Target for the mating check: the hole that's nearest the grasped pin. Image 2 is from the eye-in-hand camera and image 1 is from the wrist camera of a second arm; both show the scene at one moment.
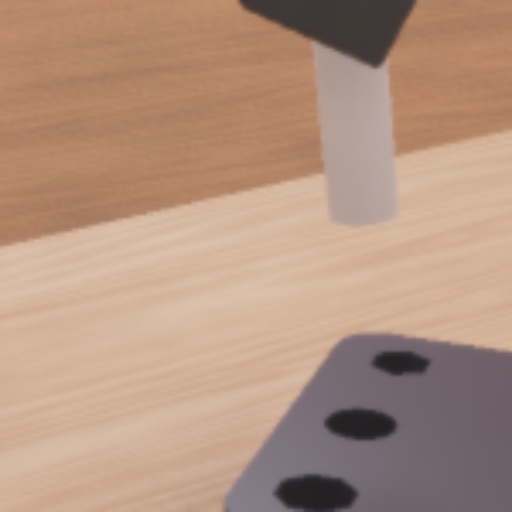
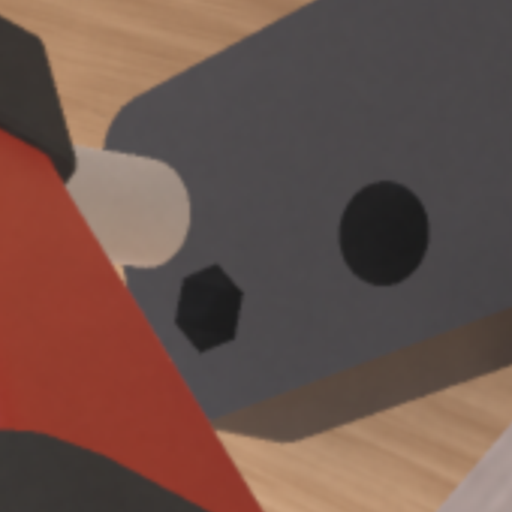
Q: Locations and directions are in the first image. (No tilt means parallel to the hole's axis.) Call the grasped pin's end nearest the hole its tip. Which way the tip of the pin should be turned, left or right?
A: It should be turned to the left.
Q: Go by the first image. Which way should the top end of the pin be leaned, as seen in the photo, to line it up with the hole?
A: Right
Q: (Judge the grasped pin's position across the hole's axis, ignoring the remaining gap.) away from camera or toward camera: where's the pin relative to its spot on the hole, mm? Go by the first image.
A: away from camera, 5.1 mm
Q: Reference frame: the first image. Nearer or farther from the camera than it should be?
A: farther
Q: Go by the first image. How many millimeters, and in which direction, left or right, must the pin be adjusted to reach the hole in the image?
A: 1.0 mm, right
